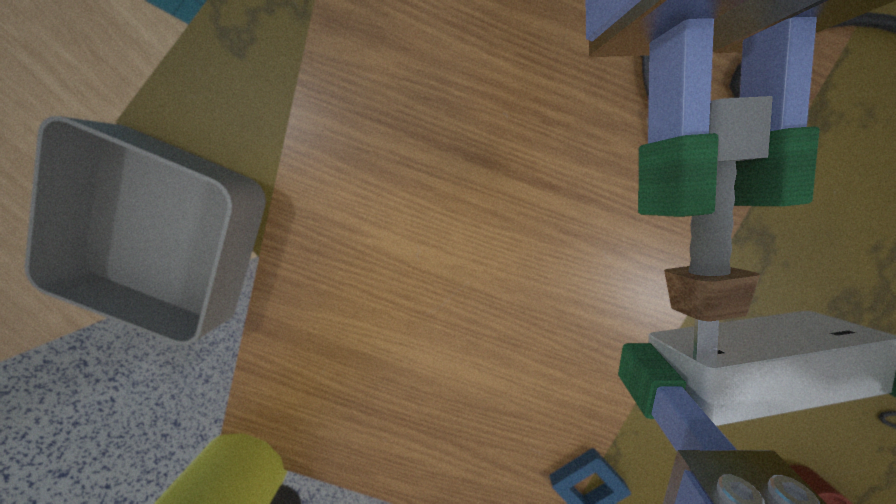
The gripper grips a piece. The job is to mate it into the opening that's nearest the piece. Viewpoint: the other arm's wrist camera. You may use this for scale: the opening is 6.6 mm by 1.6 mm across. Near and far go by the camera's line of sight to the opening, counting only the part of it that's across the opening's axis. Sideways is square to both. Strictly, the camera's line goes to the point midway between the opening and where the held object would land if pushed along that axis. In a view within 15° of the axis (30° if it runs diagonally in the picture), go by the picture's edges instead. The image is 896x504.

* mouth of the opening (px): (711, 353)
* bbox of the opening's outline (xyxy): [697, 350, 725, 356]
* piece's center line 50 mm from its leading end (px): (714, 160)
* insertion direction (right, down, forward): [0.07, 0.98, 0.17]
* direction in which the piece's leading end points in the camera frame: [0.09, 0.98, 0.16]
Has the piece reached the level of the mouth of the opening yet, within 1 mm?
yes
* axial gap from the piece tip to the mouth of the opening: 0 mm
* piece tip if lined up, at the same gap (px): (711, 352)
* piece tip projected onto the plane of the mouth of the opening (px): (704, 359)
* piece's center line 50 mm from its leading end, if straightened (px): (720, 159)
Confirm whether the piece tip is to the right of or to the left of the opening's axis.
left
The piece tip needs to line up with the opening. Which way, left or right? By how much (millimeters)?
right, 1 mm
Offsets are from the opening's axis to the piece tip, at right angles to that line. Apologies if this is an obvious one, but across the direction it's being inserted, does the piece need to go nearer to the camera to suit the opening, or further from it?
further
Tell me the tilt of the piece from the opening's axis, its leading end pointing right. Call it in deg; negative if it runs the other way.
1
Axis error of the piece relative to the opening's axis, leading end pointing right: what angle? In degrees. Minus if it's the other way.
1
